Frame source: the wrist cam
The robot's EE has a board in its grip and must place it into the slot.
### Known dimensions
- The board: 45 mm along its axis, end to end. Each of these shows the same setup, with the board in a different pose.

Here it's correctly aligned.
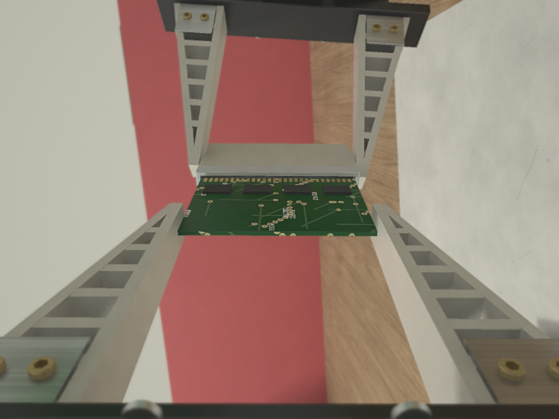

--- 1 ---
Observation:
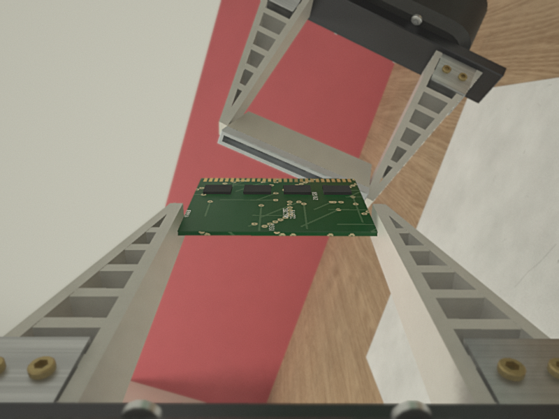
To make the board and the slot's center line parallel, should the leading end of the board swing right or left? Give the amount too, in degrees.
Right, 12 deg
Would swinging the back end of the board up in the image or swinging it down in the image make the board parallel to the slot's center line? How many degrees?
Up, 1 deg
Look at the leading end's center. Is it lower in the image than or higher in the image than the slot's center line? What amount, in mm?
Lower, 2.6 mm

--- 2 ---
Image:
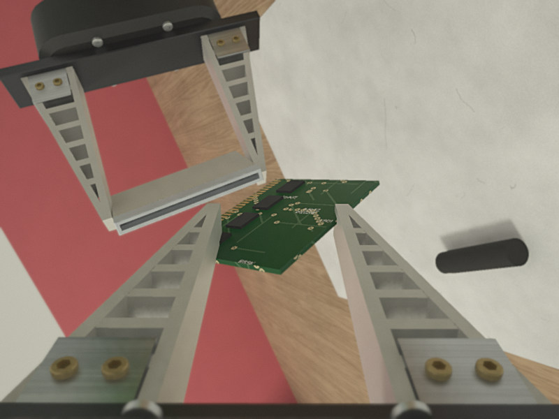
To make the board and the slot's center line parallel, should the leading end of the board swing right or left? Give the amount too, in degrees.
Right, 31 deg
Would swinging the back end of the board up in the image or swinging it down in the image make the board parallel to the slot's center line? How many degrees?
Down, 8 deg
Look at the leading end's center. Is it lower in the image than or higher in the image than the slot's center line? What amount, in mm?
Higher, 2.5 mm

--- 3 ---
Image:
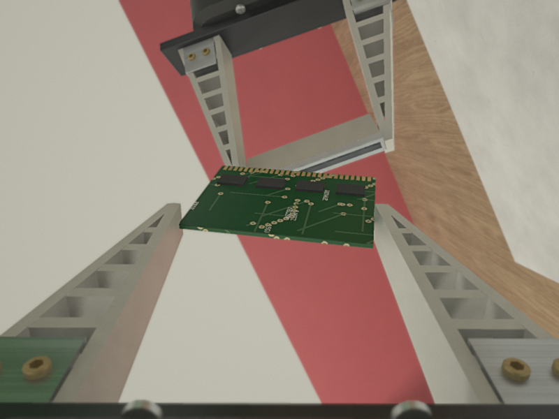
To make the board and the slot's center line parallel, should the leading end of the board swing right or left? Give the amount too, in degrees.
Left, 9 deg
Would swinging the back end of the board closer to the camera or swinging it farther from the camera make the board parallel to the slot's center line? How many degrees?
Closer, 4 deg
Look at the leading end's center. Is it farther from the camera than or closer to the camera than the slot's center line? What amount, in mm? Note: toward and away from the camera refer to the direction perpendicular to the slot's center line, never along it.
Closer, 4.7 mm

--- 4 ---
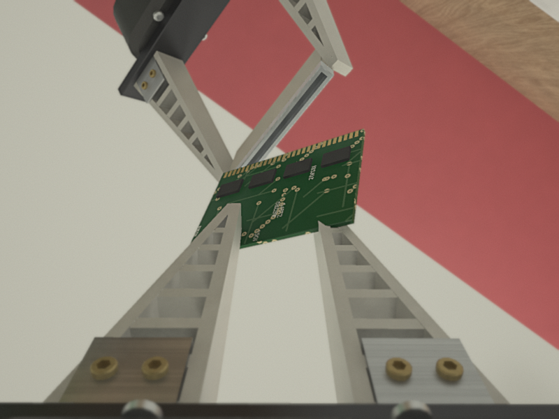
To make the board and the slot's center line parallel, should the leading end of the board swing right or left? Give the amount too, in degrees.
Left, 5 deg
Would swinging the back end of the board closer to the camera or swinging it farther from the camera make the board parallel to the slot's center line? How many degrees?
Closer, 13 deg
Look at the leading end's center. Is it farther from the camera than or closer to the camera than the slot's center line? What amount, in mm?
Farther, 2.8 mm

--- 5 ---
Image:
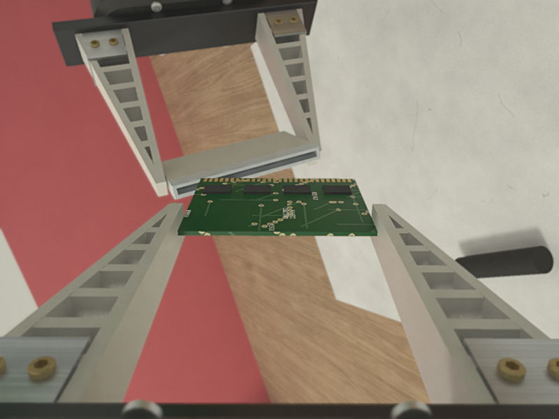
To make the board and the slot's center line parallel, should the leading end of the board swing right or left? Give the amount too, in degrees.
Left, 21 deg
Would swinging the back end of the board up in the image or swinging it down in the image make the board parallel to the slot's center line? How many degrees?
Up, 4 deg
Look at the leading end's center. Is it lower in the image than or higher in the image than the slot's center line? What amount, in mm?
Lower, 0.9 mm
